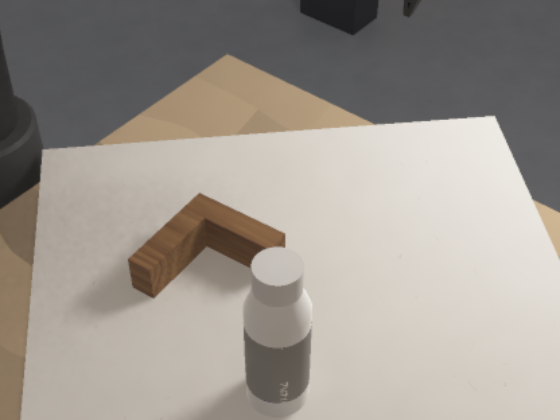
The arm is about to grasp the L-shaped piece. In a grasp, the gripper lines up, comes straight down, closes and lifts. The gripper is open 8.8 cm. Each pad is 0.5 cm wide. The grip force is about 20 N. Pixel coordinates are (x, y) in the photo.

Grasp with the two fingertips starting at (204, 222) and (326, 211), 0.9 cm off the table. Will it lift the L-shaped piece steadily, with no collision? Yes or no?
No
